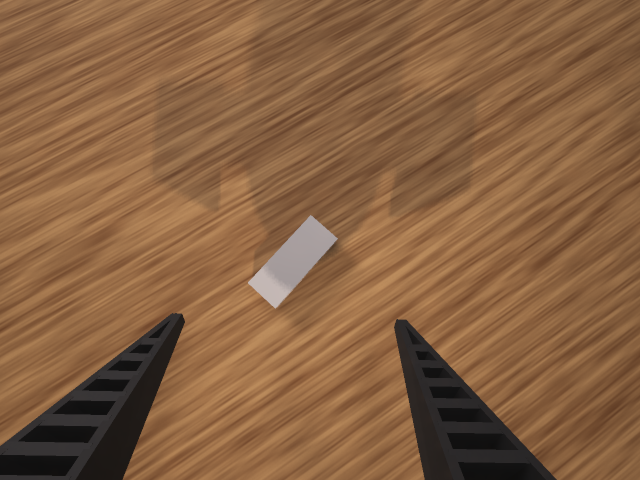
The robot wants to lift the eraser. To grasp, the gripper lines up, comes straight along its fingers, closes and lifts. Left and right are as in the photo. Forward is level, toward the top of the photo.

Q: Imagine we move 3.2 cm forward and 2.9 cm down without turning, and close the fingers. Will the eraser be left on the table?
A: Yes
